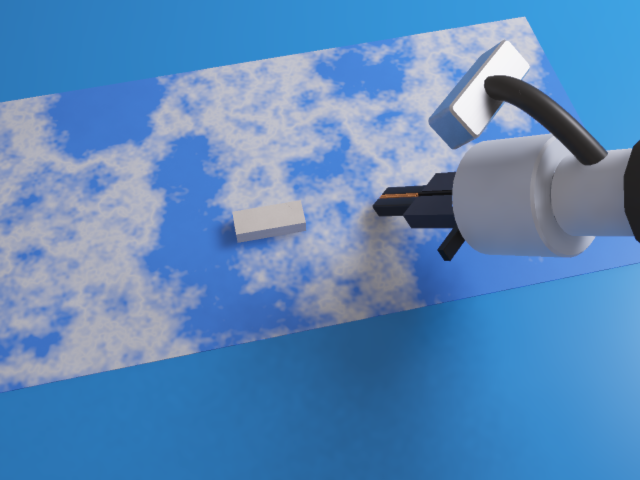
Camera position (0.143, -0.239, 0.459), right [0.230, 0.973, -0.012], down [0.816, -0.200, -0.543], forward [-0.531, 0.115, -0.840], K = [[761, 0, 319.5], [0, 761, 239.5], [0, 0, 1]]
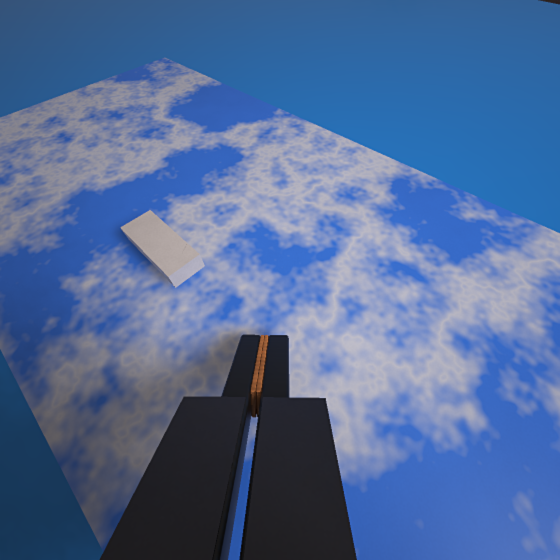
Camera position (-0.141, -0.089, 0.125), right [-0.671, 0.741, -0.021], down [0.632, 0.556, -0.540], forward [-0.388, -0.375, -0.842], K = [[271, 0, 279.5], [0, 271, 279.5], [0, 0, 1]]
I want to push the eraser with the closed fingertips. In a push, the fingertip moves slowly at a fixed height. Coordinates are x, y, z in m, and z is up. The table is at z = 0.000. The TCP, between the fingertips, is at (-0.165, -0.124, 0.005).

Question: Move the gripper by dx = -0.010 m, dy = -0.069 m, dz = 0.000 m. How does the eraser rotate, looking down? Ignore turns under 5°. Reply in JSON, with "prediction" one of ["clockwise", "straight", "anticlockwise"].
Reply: {"prediction": "anticlockwise"}

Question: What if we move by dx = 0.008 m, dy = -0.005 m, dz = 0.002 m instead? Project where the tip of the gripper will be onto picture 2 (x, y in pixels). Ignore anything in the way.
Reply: (243, 349)

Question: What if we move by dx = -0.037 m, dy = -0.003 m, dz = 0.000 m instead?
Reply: (310, 288)

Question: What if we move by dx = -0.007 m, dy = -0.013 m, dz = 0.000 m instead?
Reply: (255, 317)
